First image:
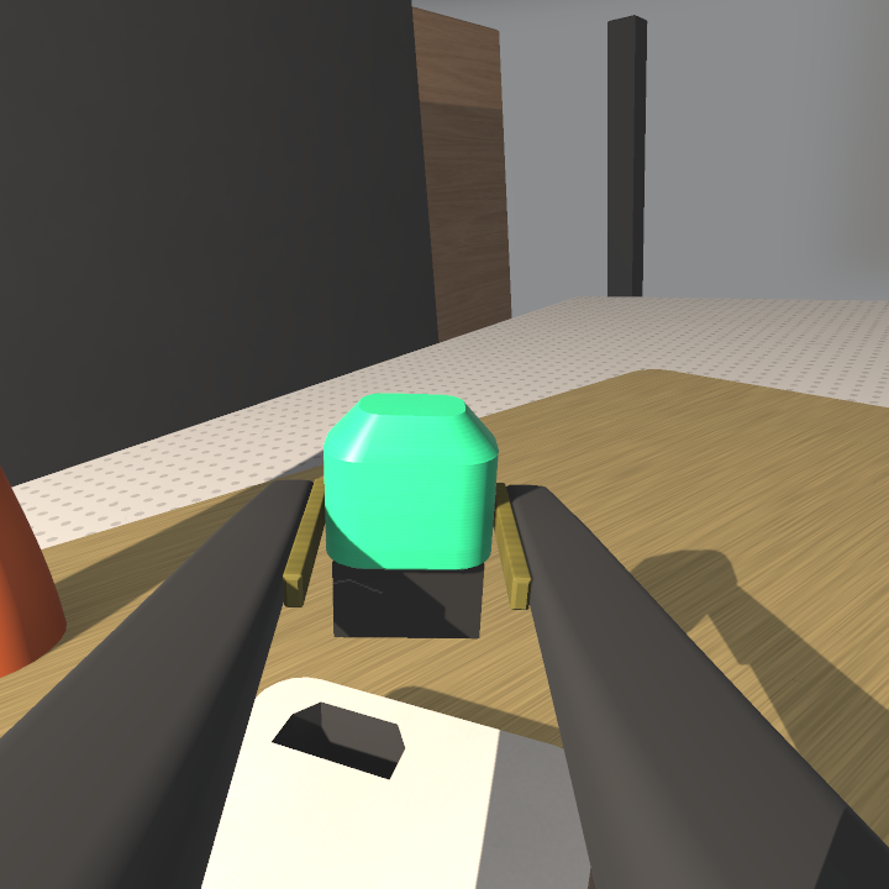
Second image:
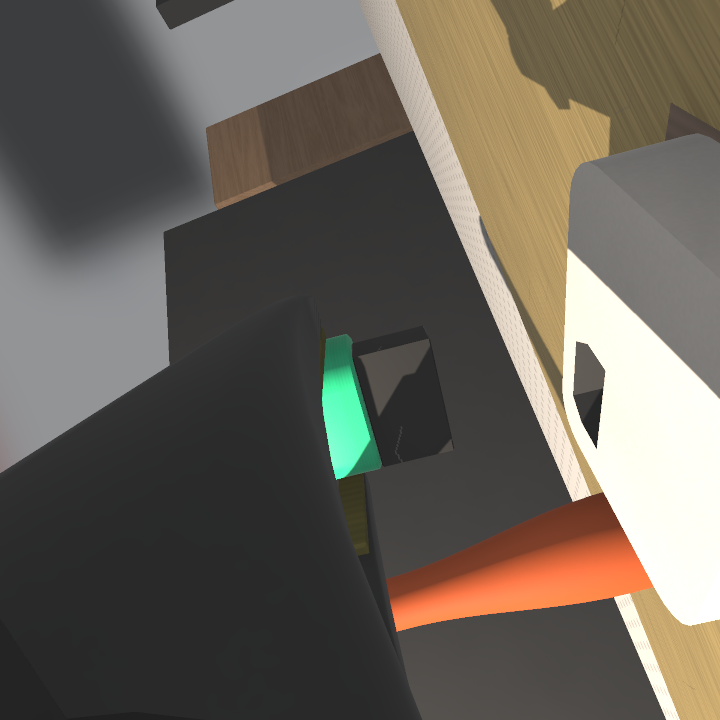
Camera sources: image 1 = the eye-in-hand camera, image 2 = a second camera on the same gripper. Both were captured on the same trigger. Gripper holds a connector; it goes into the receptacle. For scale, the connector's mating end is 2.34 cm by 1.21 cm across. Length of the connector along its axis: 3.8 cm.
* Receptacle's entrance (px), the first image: (344, 735)
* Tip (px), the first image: (407, 616)
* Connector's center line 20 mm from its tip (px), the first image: (410, 510)
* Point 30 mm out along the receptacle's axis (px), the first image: (342, 601)
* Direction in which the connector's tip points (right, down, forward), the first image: [-0.04, 0.93, 0.36]
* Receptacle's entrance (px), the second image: (587, 390)
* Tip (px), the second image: (437, 382)
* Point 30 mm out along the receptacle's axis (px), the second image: (442, 425)
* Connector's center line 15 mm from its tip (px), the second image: (362, 401)
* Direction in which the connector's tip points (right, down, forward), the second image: [0.97, -0.24, -0.05]
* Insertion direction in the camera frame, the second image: [0.97, -0.24, -0.05]
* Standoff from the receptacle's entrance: 29 mm
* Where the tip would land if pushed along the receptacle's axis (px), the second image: (588, 345)
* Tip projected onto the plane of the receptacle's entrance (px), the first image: (404, 749)
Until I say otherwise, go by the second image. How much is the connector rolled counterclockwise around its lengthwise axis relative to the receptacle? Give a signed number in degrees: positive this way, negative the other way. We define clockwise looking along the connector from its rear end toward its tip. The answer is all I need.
21
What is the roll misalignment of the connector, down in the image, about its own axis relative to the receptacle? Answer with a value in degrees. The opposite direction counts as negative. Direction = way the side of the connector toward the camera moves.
-21
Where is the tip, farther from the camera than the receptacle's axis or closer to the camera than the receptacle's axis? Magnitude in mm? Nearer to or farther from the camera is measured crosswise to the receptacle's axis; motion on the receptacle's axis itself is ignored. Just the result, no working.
8 mm closer
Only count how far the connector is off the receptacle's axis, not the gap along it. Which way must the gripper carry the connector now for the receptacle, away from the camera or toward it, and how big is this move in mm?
Away from the camera, 8 mm.
